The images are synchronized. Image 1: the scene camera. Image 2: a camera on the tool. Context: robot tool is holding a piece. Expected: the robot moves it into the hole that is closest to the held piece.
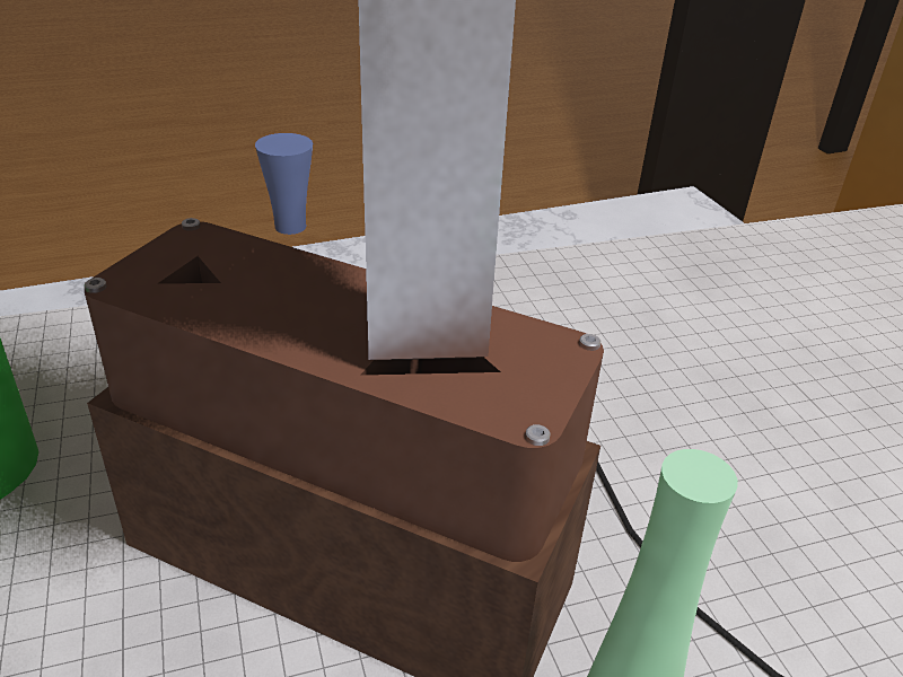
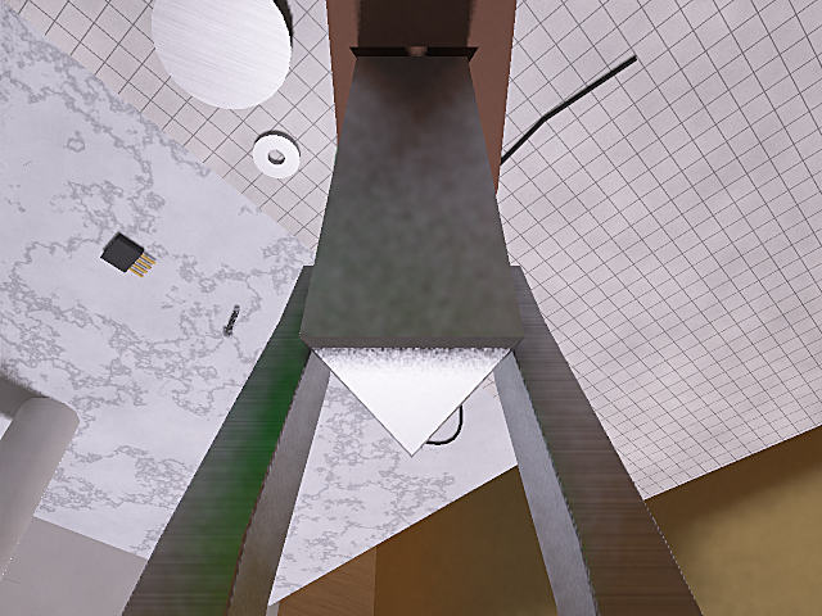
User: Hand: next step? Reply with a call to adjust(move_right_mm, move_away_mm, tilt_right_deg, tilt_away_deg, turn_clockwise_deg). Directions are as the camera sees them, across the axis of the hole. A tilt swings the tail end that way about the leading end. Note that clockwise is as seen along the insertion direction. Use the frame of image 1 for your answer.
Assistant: adjust(0.7, 0.4, 1, 0, 0)
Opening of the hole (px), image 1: [428, 349]
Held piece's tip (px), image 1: [426, 340]
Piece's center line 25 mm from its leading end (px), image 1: [428, 271]
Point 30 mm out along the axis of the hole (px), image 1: [431, 266]
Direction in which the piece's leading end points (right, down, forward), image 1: [-0.04, 0.81, 0.58]
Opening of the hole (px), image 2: [413, 84]
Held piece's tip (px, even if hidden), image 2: [412, 86]
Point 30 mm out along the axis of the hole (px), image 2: [414, 121]
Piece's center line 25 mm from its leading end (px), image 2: [412, 116]
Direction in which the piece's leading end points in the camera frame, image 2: [0.00, -0.64, 0.77]
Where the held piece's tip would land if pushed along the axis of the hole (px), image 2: [412, 82]
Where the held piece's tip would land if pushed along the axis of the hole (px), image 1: [426, 349]
